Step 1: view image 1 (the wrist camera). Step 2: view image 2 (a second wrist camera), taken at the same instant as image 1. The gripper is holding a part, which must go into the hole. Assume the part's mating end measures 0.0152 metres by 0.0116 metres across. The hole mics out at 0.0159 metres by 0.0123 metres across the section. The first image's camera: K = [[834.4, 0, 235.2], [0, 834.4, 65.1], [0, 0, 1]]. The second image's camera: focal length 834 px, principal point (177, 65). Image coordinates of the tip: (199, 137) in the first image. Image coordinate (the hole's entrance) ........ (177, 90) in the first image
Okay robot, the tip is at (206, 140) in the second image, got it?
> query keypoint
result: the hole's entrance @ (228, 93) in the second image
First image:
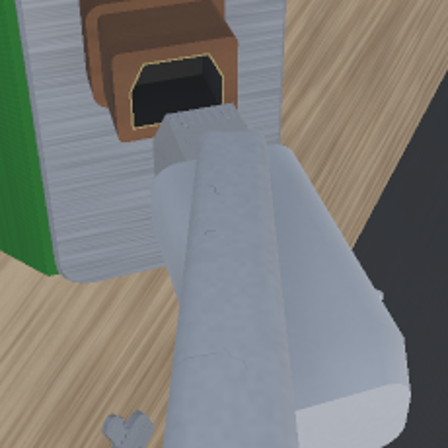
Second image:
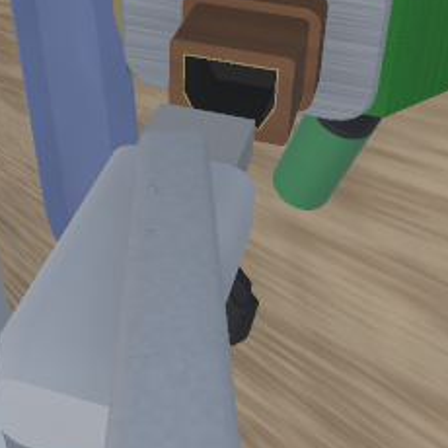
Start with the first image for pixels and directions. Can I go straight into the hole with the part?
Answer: Yes. It's lined up and straight, so slide it straight in.
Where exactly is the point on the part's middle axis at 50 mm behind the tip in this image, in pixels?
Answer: (322, 404)
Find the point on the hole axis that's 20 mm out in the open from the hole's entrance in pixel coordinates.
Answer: (210, 161)
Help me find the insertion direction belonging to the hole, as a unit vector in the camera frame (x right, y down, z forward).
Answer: [-0.30, -0.51, 0.80]
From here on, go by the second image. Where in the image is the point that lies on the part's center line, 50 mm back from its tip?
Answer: (80, 402)
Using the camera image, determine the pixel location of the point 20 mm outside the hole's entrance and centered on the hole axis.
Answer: (195, 163)
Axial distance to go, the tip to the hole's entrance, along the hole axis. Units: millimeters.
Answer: 13.9 mm
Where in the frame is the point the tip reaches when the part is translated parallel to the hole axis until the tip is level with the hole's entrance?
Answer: (228, 93)
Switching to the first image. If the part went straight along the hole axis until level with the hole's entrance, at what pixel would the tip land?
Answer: (177, 90)
